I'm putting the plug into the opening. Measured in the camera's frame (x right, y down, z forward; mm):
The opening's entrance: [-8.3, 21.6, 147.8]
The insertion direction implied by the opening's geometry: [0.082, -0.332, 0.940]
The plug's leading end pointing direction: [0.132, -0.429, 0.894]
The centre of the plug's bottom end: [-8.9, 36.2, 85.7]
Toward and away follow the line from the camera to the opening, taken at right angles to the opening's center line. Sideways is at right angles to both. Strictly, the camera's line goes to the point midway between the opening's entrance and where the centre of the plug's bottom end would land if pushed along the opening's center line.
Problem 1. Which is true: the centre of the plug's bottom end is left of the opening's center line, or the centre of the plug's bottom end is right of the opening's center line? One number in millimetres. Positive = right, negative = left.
2.7
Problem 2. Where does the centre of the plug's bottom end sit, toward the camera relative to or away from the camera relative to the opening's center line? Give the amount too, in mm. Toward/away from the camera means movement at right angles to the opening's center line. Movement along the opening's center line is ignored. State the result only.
7.9 mm toward
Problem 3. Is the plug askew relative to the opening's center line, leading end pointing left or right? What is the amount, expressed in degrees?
1 degree right
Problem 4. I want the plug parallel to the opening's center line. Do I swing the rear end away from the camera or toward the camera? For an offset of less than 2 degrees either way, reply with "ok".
Toward
